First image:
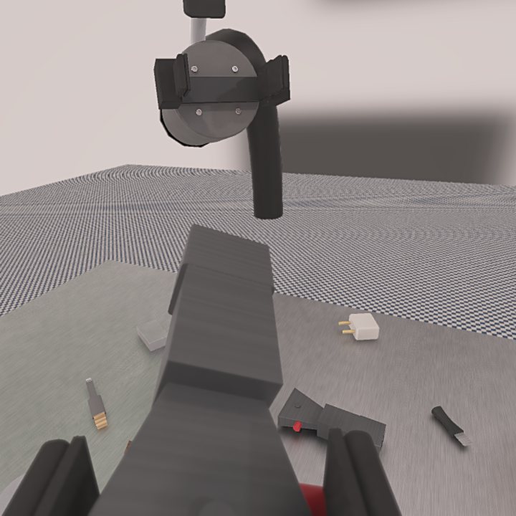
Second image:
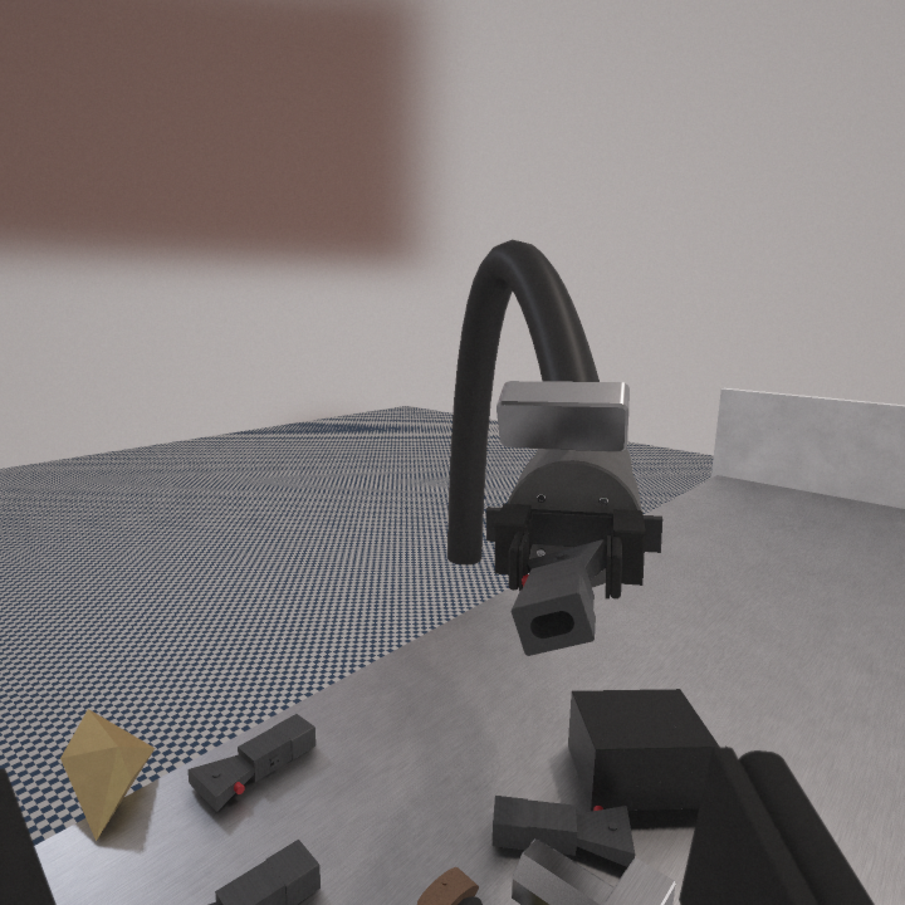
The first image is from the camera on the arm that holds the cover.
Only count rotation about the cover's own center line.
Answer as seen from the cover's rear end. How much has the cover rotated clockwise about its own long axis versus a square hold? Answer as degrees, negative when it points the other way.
19
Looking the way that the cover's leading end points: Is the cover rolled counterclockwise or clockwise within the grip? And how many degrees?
Clockwise, 19°
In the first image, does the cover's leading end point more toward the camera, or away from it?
Away
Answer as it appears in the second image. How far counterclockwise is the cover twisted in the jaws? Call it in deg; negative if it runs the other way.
19
